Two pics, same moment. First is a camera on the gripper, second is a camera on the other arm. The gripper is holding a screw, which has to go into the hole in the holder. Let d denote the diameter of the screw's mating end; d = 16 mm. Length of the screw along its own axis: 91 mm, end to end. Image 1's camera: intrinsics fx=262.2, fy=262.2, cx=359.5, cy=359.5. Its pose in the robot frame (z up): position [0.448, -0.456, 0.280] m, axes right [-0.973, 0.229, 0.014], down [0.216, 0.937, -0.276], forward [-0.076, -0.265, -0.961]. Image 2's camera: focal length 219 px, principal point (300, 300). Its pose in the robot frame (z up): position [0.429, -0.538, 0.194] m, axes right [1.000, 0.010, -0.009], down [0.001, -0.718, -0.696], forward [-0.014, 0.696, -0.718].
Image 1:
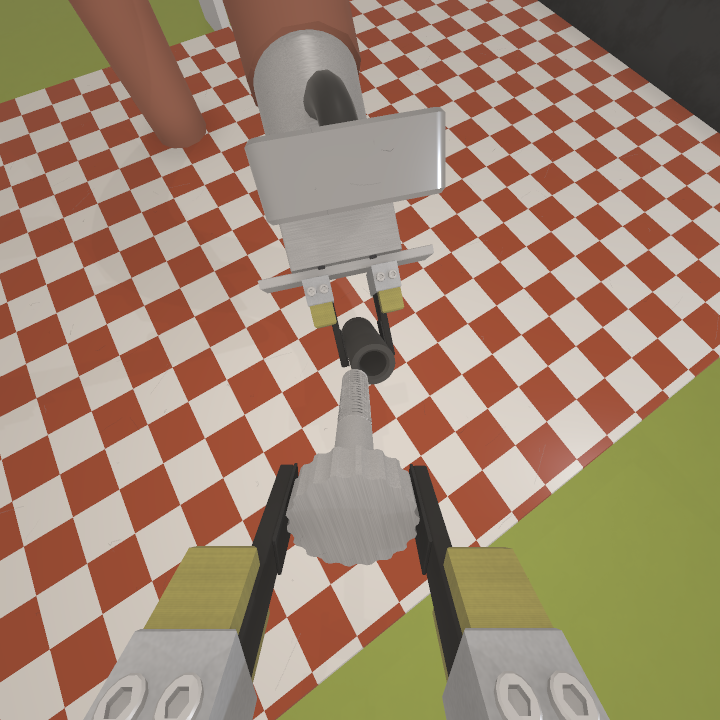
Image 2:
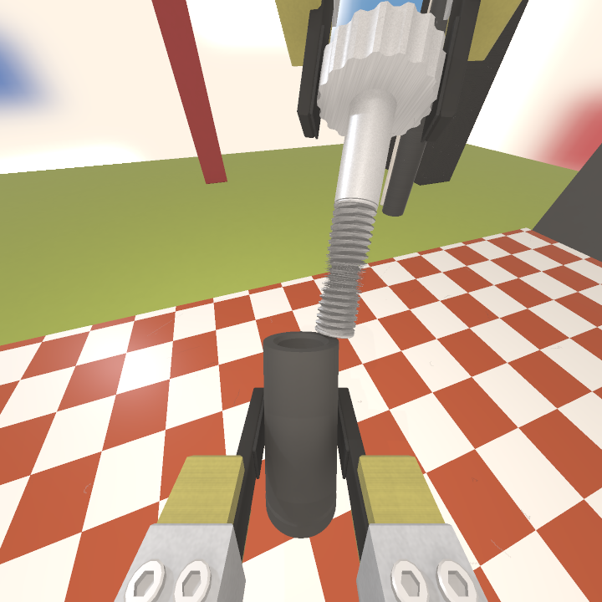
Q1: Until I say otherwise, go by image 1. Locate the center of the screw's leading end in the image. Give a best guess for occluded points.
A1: (355, 380)
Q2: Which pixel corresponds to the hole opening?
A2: (373, 364)
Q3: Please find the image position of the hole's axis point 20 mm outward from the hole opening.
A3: (381, 380)
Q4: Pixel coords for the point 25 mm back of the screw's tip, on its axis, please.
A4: (354, 402)
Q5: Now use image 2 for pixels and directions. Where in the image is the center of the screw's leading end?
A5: (333, 332)
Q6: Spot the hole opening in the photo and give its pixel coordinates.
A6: (301, 339)
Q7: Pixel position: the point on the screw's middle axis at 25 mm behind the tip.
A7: (344, 268)
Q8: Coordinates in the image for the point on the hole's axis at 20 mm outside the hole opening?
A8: (301, 284)
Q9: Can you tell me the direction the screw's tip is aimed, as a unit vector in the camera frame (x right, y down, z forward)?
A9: [-0.14, 0.98, 0.14]
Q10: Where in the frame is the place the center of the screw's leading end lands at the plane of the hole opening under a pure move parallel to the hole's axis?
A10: (333, 335)
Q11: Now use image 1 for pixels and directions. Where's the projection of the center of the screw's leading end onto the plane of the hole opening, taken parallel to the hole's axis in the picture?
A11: (354, 379)
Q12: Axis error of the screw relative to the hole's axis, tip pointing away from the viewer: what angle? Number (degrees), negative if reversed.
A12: +3.8
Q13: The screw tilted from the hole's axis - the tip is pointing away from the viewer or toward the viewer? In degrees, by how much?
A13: 3.8° away
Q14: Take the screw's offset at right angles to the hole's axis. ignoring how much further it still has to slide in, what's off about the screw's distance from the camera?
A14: it's too far
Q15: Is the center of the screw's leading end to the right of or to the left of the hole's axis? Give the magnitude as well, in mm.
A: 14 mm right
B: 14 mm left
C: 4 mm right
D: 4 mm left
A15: B
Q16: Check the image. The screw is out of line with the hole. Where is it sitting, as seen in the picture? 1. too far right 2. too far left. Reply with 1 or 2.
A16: 2
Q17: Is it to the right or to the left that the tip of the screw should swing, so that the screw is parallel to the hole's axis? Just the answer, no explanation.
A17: Left
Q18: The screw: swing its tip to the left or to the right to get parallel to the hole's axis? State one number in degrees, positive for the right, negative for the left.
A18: -7.7
